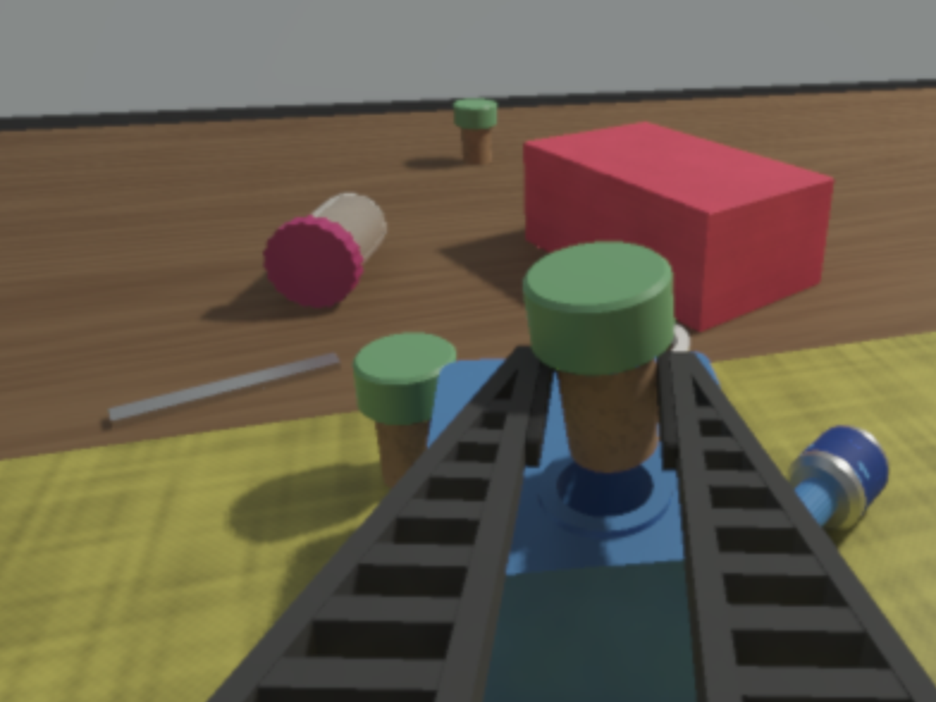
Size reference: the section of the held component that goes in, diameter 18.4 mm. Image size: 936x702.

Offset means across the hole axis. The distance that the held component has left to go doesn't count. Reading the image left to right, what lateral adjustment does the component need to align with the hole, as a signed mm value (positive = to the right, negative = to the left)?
-1.4 mm
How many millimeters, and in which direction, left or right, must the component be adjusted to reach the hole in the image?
1.4 mm, left
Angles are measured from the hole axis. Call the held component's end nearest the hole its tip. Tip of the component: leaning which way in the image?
Right
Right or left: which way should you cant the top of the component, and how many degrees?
Right, 6 degrees
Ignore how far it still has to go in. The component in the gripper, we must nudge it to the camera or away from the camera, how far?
To the camera, 3.6 mm.
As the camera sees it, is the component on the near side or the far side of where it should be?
the far side
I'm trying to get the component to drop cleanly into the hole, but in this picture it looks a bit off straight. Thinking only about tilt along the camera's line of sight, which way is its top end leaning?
Toward the camera
